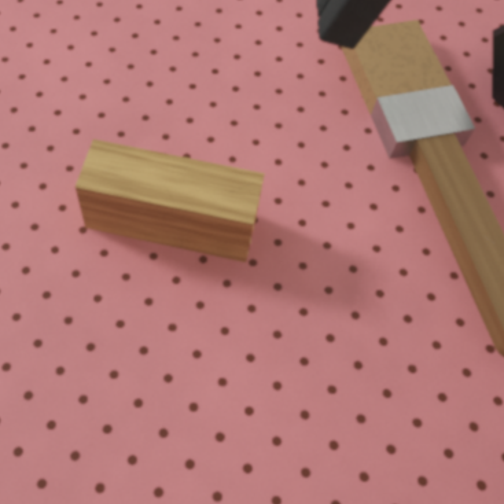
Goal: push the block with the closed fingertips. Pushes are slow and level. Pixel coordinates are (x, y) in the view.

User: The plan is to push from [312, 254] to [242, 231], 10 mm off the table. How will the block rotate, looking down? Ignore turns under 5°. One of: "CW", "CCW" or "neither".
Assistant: neither

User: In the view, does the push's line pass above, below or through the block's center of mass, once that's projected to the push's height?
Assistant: Through it

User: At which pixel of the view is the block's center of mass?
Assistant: [170, 201]
